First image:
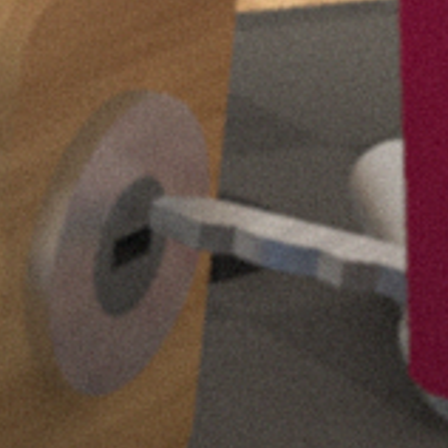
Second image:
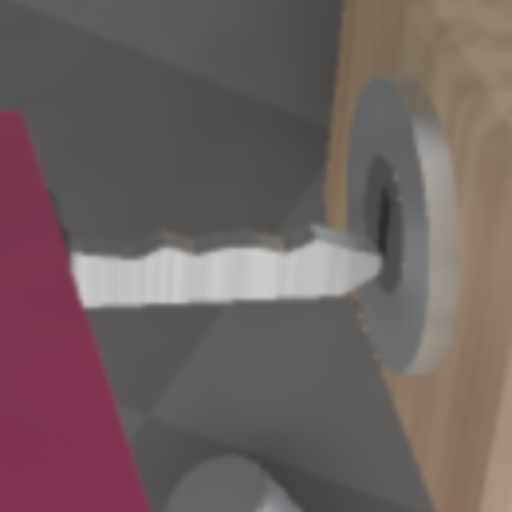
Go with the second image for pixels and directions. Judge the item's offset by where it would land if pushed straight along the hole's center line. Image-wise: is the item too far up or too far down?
Too far down
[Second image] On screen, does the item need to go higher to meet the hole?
Yes
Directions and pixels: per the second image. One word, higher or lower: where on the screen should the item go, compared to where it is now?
higher
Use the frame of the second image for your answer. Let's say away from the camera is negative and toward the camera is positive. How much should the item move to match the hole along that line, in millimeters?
-1.7 mm
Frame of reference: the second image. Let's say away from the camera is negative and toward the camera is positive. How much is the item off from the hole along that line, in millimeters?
+1.7 mm
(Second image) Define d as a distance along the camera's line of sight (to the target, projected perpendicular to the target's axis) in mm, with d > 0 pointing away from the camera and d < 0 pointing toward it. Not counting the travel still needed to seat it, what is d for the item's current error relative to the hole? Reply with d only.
-1.7
